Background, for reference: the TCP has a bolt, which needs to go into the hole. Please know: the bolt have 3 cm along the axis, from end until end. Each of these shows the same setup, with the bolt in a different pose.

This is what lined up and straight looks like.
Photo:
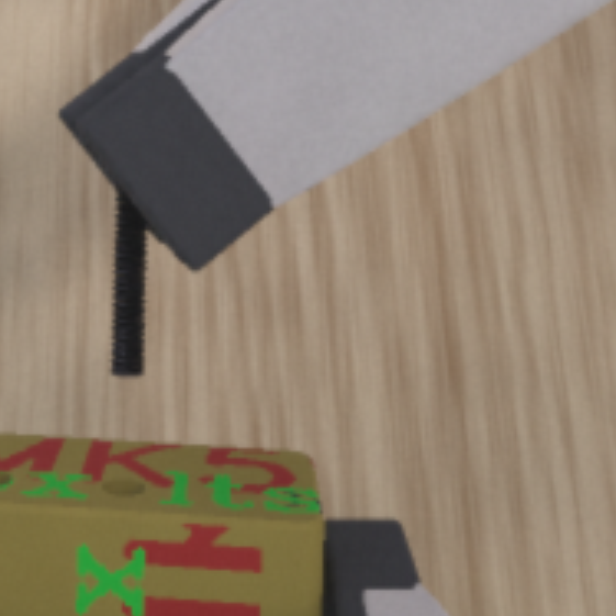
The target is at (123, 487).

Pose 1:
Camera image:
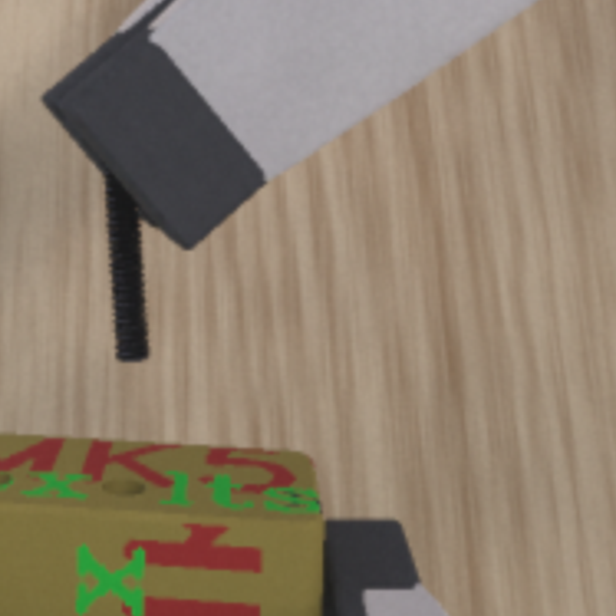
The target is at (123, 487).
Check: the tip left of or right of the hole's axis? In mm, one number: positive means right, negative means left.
0.6
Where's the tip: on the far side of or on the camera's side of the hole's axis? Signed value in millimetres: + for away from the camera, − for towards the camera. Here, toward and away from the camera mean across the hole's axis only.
-3.6
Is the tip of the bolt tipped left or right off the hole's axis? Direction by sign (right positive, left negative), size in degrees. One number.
5.5
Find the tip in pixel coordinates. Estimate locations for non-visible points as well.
(133, 357)
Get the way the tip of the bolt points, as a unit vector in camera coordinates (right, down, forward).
[0.07, 1.00, 0.04]

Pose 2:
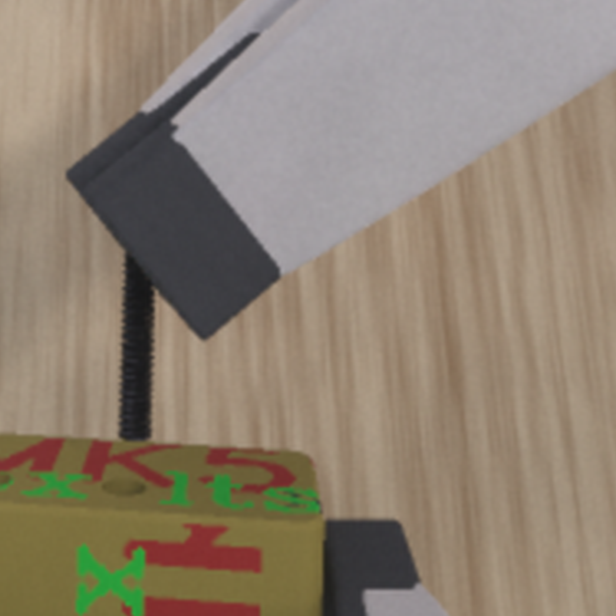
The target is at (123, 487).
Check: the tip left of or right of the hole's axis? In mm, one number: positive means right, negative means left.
1.1
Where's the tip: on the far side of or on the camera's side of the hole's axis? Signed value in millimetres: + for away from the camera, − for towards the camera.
0.5
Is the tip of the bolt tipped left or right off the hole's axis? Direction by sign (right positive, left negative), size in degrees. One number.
0.0
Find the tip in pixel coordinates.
(134, 436)
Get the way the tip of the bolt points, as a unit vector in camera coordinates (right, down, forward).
[-0.03, 1.00, 0.01]

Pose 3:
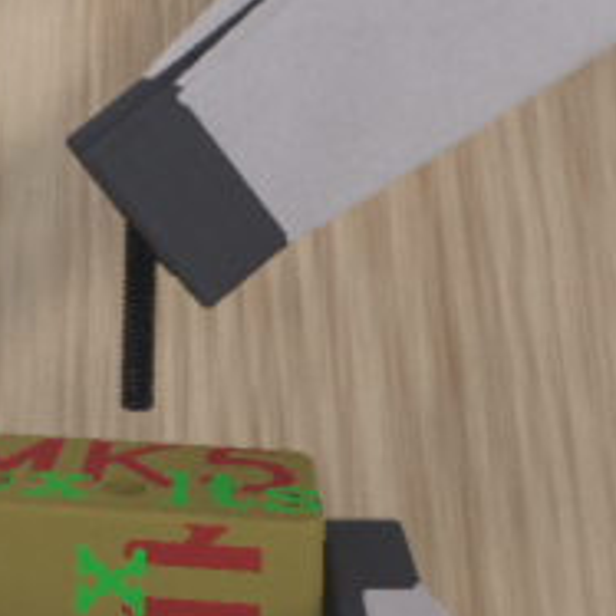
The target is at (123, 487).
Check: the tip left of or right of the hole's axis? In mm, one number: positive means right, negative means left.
1.2
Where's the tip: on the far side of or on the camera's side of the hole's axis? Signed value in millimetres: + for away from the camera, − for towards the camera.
-2.6
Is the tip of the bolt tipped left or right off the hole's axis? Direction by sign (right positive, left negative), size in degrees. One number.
0.2
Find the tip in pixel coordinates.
(136, 406)
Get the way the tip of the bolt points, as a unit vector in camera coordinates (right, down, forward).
[-0.02, 1.00, 0.06]

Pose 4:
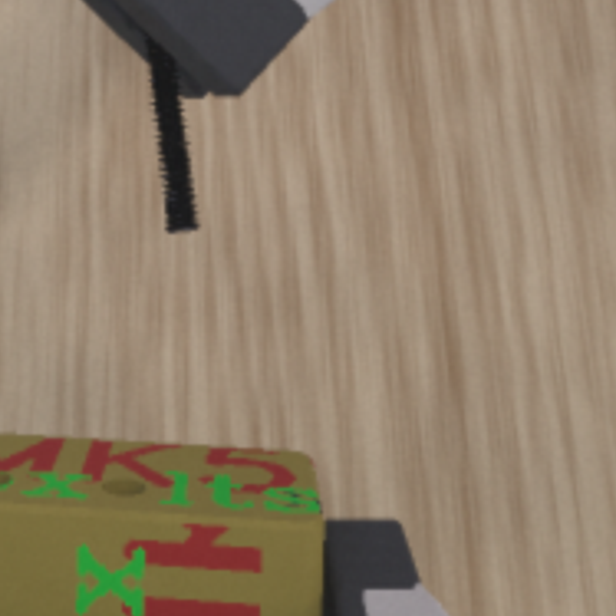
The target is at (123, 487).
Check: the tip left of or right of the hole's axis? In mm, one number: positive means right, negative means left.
5.7
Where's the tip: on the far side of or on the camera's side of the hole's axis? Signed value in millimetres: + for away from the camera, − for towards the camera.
-5.8
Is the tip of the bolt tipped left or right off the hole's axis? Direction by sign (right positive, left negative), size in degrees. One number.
8.7
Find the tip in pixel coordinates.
(183, 230)
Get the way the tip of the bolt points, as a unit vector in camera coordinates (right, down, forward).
[0.12, 0.99, -0.03]

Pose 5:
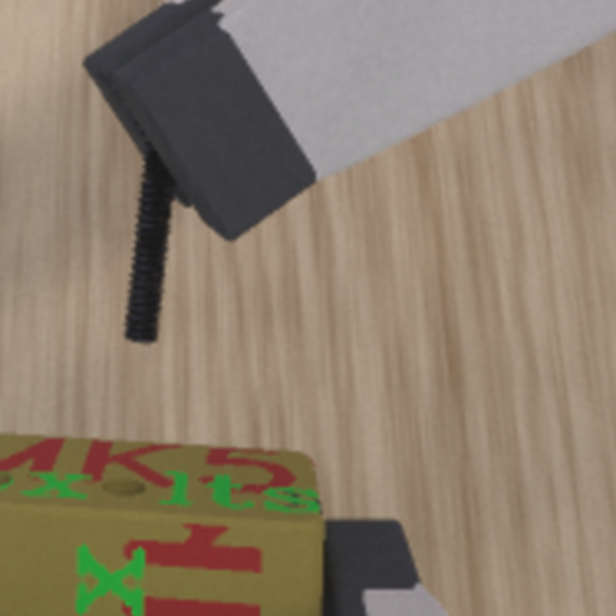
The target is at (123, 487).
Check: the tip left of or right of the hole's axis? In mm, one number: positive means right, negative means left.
1.4
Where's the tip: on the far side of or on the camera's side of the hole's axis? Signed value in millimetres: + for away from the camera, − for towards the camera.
-6.0
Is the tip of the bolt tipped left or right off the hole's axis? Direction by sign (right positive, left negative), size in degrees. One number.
-4.7
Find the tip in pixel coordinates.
(140, 338)
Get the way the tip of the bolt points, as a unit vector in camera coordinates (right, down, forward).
[-0.11, 0.99, 0.06]

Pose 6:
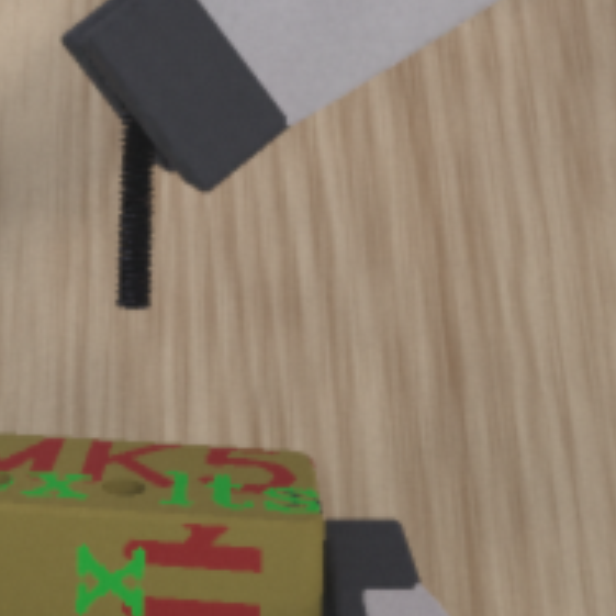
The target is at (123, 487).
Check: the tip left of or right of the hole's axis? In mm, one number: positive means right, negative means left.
0.5
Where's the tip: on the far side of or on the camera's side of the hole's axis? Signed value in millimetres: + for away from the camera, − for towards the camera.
-6.5
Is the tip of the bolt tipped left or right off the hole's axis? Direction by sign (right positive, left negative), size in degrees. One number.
0.0
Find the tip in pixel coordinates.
(133, 306)
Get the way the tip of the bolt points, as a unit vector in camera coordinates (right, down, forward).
[-0.03, 1.00, 0.01]

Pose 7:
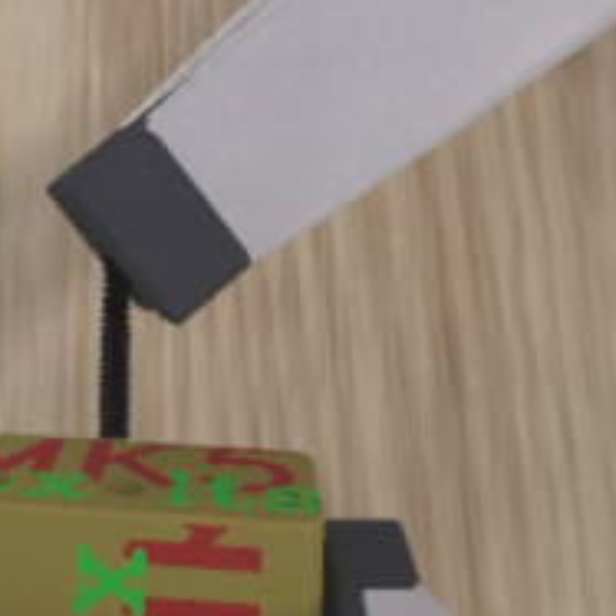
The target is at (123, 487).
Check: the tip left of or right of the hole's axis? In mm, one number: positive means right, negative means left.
-1.3
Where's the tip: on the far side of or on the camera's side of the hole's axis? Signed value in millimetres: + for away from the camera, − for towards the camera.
2.9
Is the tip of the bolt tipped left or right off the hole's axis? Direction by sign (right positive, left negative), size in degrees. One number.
0.6
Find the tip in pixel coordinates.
(113, 437)
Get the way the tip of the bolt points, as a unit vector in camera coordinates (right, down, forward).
[-0.02, 0.99, -0.12]
